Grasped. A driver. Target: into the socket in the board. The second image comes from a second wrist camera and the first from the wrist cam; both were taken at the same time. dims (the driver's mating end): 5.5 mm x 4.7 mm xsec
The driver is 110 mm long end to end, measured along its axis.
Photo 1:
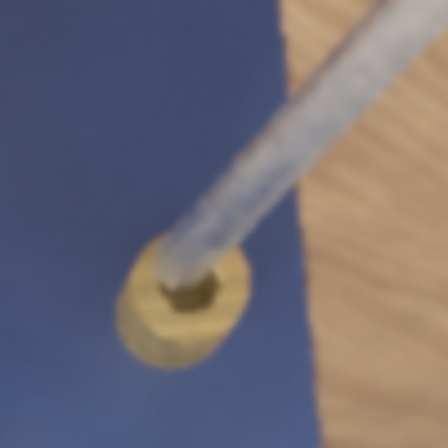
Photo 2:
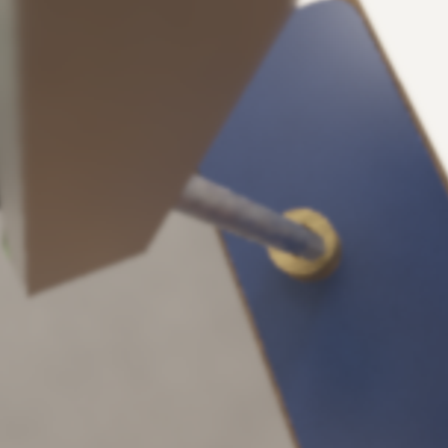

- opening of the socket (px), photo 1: [191, 283]
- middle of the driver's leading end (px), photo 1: [176, 265]
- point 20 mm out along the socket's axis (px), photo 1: [242, 200]
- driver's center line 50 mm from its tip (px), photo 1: [414, 9]
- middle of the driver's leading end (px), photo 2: [311, 246]
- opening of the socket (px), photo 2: [300, 241]
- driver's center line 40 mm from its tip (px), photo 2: [215, 206]
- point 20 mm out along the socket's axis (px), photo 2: [274, 212]
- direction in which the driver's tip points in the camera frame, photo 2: [0.57, 0.24, 0.79]
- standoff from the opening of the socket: 0.0005 m
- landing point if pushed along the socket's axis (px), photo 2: [312, 247]
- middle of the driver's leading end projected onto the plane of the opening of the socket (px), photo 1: [175, 267]

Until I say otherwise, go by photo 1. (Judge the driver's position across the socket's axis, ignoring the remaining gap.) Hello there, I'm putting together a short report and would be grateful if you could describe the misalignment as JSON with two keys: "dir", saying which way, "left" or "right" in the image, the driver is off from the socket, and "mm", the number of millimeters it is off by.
{"dir": "left", "mm": 2.2}

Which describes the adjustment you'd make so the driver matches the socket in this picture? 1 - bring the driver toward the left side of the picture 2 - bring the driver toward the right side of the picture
2

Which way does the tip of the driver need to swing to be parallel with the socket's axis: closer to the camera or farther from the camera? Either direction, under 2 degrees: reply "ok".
farther

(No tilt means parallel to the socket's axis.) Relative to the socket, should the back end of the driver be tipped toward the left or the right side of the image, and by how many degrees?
Toward the left side, 7 degrees

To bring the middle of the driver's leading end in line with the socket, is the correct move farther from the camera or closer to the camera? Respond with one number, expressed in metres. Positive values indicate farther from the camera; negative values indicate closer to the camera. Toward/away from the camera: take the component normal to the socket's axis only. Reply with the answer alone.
-0.0006

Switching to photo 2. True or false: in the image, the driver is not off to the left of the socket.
True

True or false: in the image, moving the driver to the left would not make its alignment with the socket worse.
True

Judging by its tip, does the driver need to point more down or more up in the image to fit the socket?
down
